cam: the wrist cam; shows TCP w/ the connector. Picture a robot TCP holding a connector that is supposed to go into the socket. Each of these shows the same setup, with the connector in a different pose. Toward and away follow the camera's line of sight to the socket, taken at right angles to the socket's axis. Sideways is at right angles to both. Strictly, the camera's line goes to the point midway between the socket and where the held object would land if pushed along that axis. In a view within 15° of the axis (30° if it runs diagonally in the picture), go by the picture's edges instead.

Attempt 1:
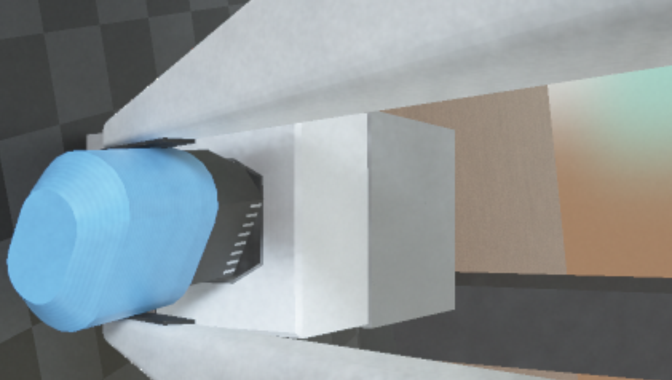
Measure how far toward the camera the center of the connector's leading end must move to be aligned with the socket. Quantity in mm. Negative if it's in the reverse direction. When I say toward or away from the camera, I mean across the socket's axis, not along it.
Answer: -2.0
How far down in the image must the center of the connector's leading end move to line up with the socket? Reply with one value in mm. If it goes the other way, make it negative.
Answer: 0.2
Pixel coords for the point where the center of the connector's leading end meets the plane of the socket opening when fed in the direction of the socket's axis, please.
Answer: (235, 219)

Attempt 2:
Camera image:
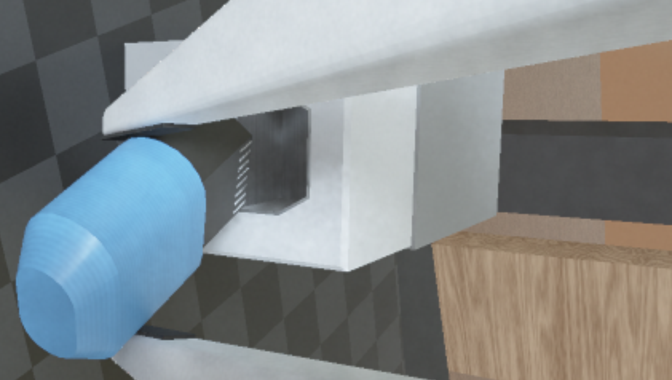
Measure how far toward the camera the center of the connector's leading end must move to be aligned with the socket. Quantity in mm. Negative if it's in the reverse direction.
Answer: 2.9
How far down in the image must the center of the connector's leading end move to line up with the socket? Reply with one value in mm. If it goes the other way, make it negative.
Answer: 0.8
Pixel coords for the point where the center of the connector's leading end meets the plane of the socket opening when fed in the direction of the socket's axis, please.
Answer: (256, 150)

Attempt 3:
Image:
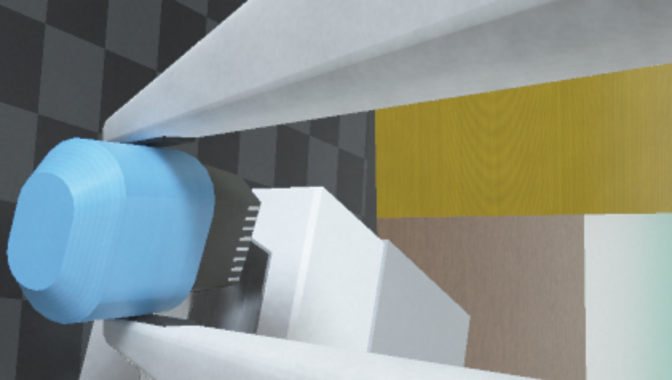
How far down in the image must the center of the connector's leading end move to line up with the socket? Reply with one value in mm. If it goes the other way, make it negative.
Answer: 7.8
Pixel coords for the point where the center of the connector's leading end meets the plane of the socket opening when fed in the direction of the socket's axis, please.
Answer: (251, 254)

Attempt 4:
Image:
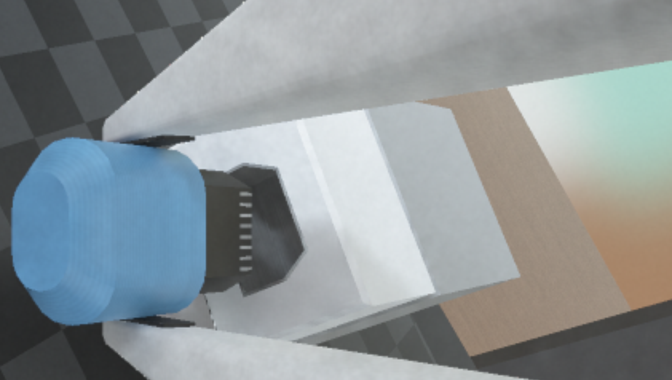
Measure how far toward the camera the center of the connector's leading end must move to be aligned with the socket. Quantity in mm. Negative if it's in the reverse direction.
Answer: 2.9
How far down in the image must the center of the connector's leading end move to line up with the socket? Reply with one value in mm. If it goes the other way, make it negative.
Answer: -0.9
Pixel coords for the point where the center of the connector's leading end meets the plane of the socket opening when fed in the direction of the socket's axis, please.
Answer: (243, 230)

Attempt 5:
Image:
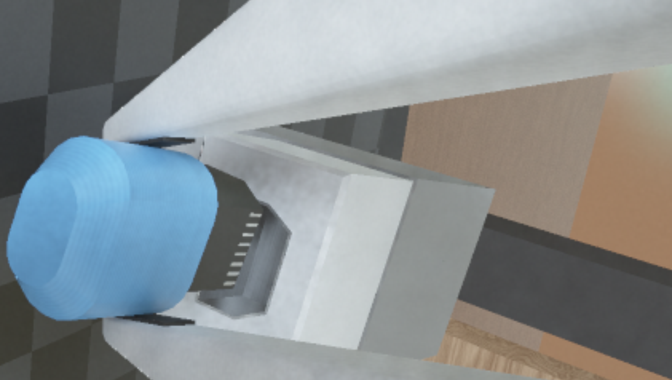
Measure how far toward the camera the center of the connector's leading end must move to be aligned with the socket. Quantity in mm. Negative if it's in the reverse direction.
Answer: -1.3
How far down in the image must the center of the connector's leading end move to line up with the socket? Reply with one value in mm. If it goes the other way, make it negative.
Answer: 4.6
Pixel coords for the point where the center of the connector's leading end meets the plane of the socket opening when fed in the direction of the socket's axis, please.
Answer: (250, 234)

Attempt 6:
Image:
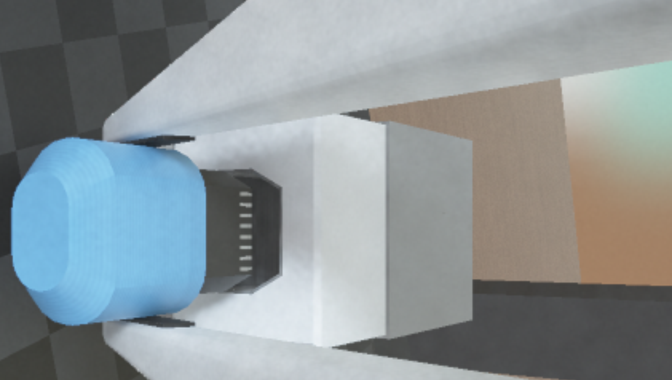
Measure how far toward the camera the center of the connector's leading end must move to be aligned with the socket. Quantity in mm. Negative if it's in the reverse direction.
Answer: 0.0
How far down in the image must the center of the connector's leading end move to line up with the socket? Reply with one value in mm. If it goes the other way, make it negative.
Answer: 0.0
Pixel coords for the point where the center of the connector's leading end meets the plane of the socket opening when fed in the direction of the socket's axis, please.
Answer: (244, 231)

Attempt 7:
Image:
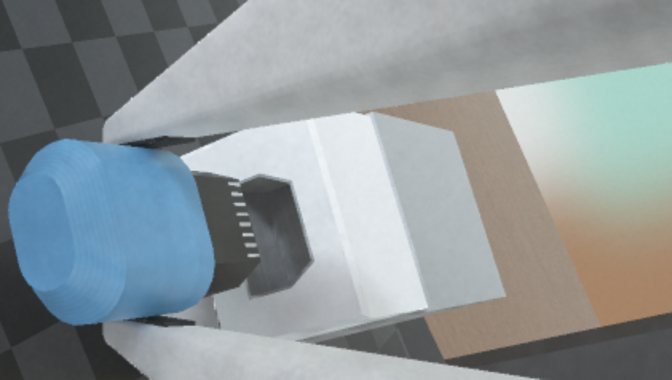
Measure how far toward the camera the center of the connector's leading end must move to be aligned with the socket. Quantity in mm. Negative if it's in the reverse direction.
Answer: -0.2
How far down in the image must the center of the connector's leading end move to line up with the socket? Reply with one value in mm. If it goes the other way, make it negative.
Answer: 0.3
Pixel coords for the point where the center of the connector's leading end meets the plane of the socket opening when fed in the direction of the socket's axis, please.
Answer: (268, 231)
